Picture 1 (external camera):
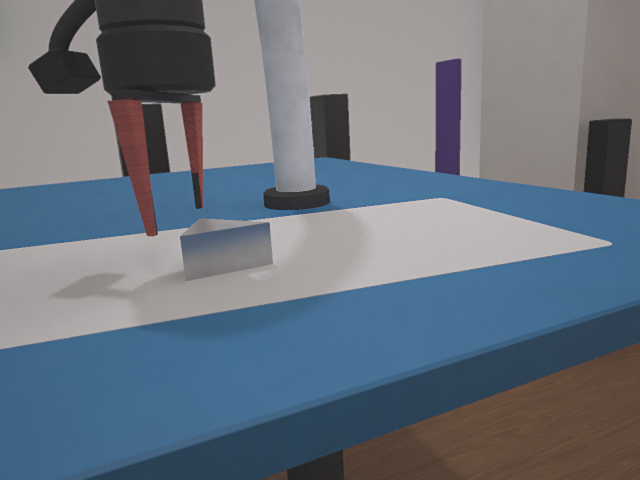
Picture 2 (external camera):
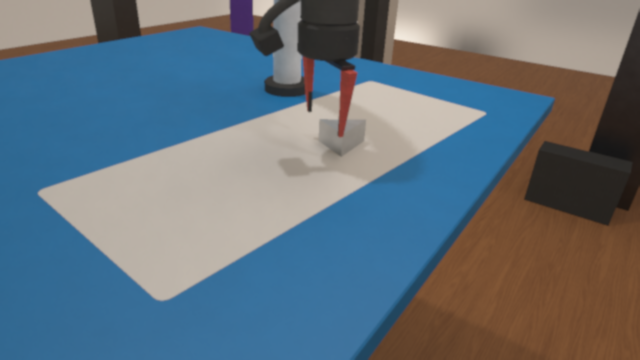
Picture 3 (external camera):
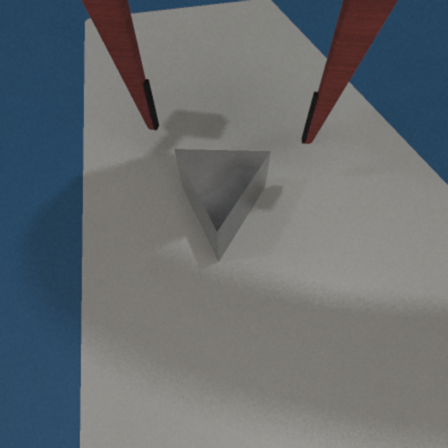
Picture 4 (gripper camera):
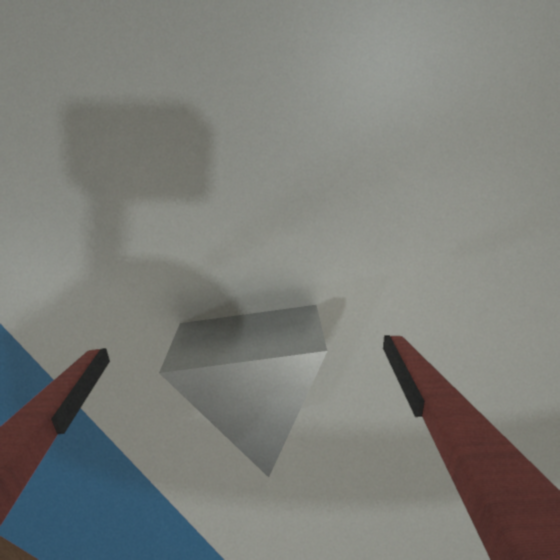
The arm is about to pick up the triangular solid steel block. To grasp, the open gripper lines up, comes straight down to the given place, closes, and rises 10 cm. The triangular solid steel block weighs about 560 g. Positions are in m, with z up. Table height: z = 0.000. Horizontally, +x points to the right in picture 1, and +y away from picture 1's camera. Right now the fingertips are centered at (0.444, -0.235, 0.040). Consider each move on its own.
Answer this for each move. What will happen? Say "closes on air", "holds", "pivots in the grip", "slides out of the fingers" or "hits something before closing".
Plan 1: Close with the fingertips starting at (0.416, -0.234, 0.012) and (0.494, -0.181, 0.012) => slides out of the fingers
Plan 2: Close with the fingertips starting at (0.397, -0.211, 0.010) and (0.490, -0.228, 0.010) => hits something before closing
